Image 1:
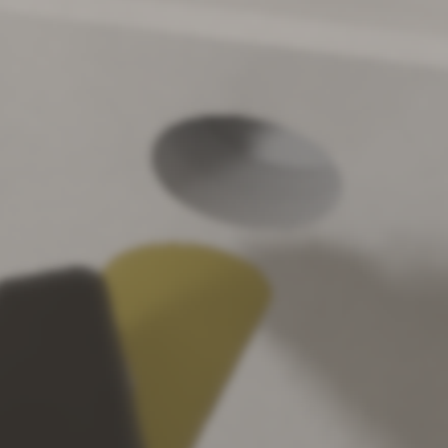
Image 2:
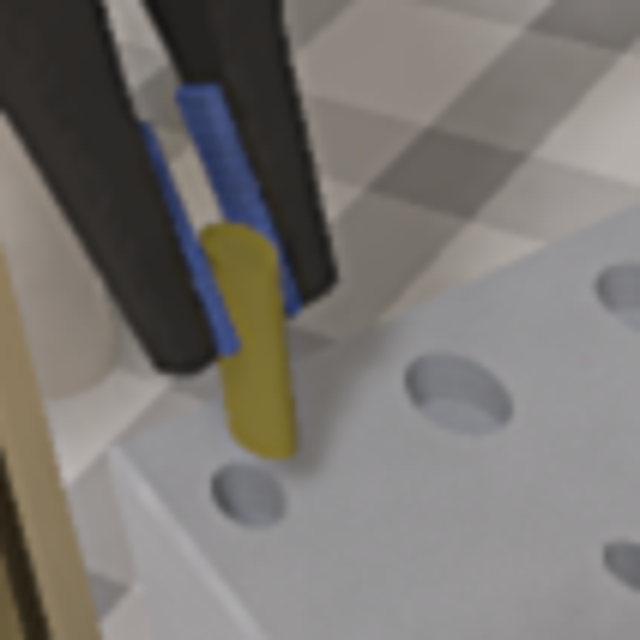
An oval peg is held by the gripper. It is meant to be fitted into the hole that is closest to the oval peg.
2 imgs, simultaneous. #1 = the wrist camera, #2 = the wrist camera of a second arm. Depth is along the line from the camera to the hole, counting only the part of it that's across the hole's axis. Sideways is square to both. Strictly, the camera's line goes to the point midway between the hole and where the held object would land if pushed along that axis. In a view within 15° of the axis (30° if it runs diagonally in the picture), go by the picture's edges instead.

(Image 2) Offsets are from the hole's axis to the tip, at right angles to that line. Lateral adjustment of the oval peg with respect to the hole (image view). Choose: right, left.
Left
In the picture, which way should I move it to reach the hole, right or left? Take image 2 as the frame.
left
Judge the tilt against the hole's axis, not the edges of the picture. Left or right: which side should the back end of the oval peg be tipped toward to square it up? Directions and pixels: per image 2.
Left
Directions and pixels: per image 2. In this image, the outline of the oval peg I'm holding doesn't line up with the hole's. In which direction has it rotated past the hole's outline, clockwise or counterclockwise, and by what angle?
Counterclockwise, 10°.
